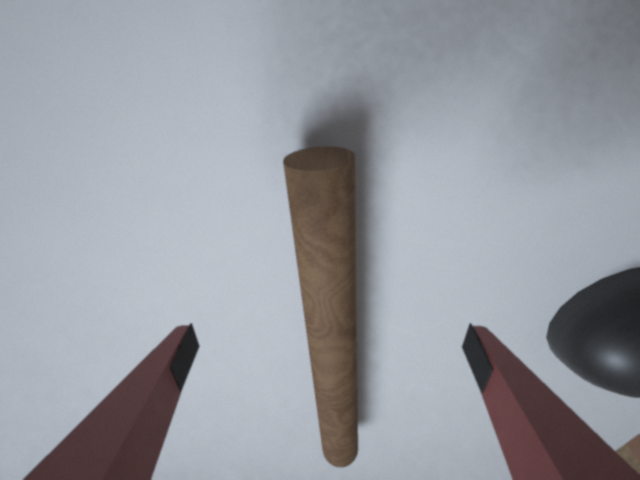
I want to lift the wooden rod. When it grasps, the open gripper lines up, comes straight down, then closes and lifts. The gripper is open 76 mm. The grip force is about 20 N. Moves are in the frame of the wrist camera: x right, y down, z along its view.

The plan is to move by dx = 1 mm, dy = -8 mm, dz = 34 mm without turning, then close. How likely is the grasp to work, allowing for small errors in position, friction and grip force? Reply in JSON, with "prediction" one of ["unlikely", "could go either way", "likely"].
{"prediction": "unlikely"}

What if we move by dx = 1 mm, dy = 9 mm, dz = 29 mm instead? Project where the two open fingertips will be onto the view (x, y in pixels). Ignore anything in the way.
[227, 334] and [431, 335]

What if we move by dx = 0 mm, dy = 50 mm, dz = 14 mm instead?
[212, 473] and [445, 476]

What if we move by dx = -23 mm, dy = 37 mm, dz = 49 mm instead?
[185, 385] and [360, 386]

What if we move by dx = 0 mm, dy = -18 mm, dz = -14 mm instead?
[173, 276] and [492, 275]

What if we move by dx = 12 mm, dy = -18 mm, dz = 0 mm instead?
[239, 272] and [509, 271]

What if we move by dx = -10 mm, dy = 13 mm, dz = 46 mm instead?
[214, 333] and [391, 334]
